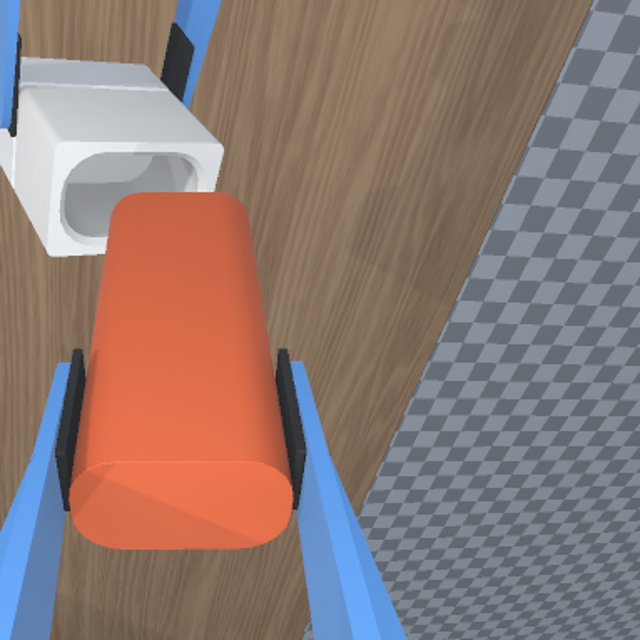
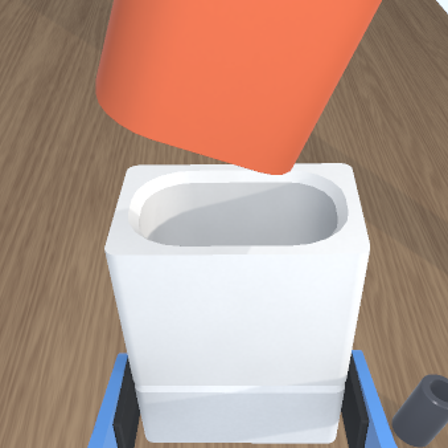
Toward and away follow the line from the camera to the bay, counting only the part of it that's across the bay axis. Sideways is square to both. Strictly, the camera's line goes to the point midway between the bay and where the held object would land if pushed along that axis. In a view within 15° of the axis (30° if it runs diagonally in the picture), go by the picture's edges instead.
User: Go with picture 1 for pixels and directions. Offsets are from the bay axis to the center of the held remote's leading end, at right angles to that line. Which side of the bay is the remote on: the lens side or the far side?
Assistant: the far side
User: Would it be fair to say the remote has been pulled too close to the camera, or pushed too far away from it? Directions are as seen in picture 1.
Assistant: pushed
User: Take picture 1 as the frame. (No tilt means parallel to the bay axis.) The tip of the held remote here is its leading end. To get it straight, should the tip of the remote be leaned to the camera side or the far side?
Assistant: Lean it 18° to the camera side.
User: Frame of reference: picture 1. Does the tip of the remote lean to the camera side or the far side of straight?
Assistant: It leans to the far side, by 18°.
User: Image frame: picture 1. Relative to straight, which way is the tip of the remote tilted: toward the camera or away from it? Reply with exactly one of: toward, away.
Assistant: away
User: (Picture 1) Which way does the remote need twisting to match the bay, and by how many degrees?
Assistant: Clockwise, 11°
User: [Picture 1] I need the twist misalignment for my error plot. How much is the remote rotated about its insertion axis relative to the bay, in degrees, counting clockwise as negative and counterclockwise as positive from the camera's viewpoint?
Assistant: 11°
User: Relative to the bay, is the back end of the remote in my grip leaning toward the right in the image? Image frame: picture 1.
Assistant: No
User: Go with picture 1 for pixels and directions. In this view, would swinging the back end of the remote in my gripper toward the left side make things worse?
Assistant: Yes
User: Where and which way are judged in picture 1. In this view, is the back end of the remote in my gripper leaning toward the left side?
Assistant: Yes
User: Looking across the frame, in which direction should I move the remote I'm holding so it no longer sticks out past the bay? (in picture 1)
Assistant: To the left.
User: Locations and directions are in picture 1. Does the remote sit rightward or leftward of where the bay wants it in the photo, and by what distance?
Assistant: Rightward, 3.9 mm
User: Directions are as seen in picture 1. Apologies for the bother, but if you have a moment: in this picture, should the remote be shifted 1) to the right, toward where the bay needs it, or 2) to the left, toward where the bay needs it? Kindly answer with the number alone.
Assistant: 2
